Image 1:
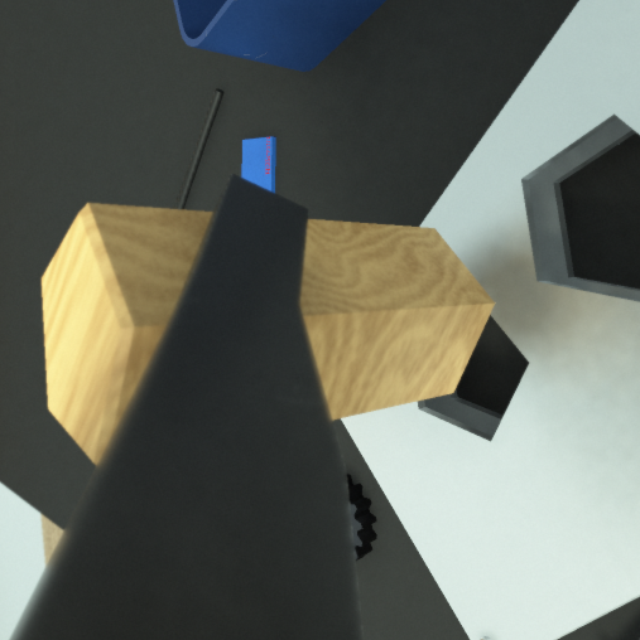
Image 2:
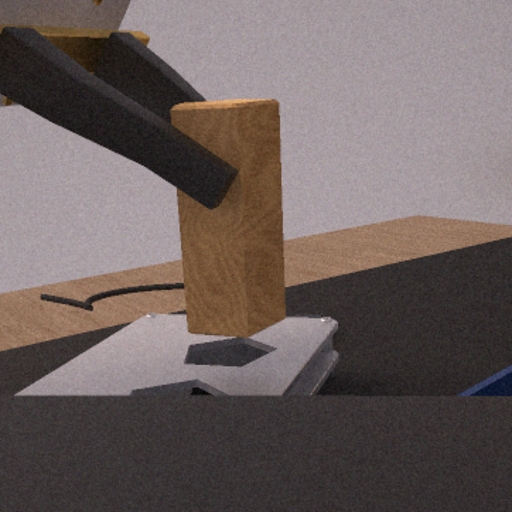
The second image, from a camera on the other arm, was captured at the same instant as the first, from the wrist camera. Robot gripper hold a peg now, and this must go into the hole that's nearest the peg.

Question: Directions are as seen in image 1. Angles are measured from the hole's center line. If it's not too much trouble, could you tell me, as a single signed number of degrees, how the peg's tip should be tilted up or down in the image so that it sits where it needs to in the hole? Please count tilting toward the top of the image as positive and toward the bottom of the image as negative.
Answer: +2.7°
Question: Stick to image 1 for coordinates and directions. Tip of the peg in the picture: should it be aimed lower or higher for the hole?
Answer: higher
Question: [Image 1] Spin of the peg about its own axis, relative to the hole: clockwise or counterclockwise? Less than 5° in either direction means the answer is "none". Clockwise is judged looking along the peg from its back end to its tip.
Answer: none
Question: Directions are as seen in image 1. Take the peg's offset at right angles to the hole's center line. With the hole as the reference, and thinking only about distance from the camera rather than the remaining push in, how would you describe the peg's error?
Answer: Closer to the camera than the target
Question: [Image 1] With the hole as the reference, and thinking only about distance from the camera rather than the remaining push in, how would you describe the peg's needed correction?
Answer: Further from the camera
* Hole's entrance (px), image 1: x=459, y=364
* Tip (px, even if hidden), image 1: x=426, y=311
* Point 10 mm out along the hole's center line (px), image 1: x=435, y=371
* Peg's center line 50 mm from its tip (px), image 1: x=249, y=324
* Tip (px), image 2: x=233, y=322
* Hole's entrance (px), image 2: x=227, y=351
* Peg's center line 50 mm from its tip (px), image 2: x=225, y=191
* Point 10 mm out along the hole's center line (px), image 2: x=225, y=328
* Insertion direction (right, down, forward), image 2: [0.08, 0.95, 0.31]
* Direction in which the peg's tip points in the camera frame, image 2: [0.06, 0.93, 0.35]
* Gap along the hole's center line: 16.7 mm
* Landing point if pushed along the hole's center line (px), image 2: x=236, y=363
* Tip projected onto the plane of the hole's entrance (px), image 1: x=468, y=305
